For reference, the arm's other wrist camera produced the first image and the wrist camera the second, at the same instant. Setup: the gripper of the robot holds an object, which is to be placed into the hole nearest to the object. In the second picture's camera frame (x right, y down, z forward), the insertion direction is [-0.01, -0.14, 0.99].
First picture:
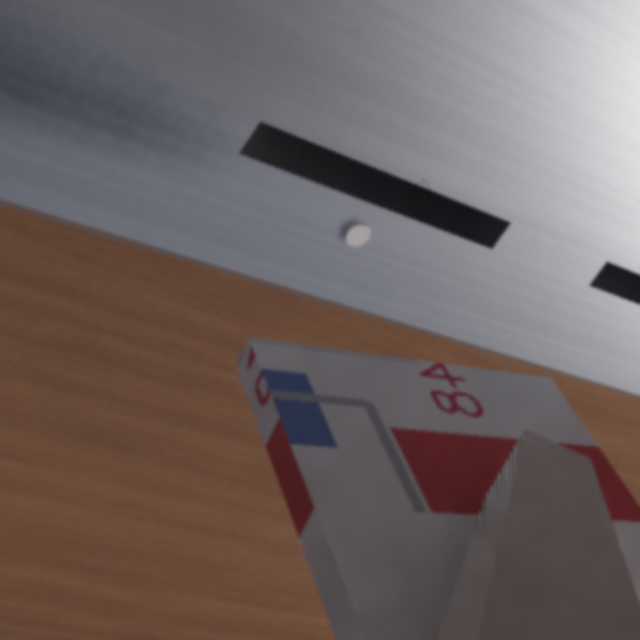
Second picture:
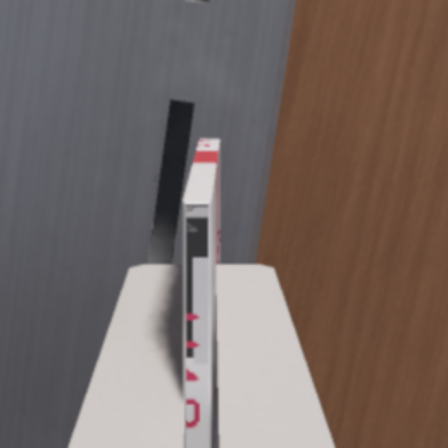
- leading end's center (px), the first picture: [405, 370]
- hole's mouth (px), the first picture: [386, 190]
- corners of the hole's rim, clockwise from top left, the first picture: [260, 121], [511, 222], [492, 249], [238, 153]
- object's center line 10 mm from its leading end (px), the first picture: [459, 468]
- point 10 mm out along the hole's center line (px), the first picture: [427, 263]
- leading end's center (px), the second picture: [209, 250]
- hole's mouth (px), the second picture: [168, 201]
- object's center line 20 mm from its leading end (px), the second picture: [202, 307]
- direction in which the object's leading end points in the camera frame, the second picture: [0.04, -0.15, 0.99]
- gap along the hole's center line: 16 mm
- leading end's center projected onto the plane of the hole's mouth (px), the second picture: [207, 216]
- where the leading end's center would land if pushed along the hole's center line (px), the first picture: [340, 235]
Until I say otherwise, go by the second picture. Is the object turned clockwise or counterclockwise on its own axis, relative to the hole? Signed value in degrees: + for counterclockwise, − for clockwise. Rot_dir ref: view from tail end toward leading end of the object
8.1
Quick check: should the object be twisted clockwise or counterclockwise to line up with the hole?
clockwise
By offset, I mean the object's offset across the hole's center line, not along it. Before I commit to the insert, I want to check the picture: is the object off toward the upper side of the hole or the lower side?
It's off toward the lower side in the picture.
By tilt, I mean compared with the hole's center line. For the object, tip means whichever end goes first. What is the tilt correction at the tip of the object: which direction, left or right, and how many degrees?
Left, 2.6°
